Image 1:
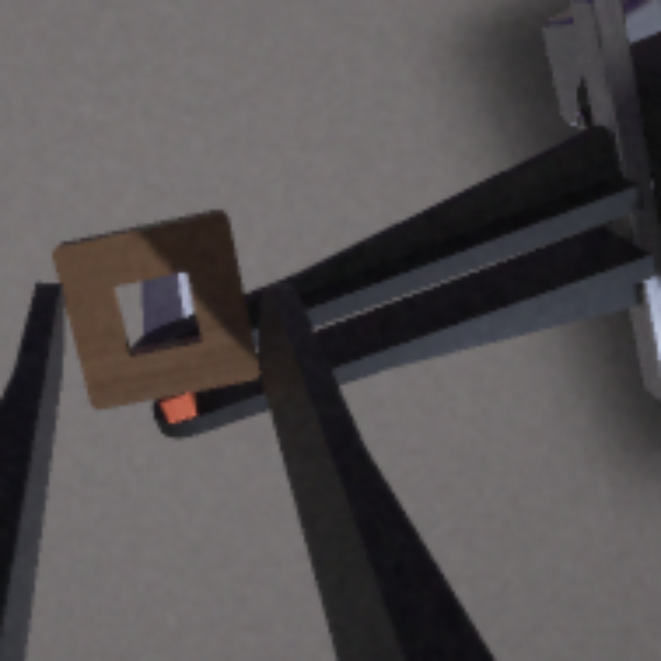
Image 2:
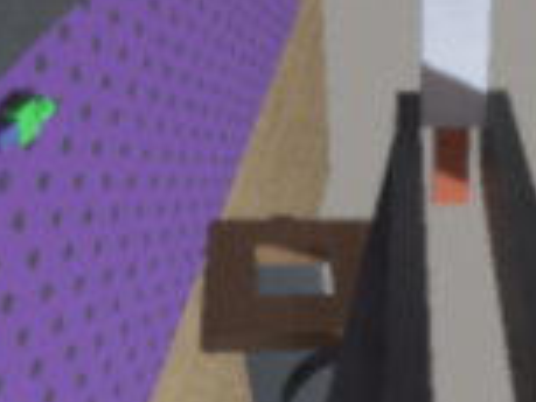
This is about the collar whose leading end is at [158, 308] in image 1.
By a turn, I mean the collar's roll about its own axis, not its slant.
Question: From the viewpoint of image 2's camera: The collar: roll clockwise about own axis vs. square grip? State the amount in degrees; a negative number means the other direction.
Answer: 13.8
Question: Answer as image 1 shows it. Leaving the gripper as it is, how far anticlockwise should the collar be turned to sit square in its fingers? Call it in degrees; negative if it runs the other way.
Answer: -13.8
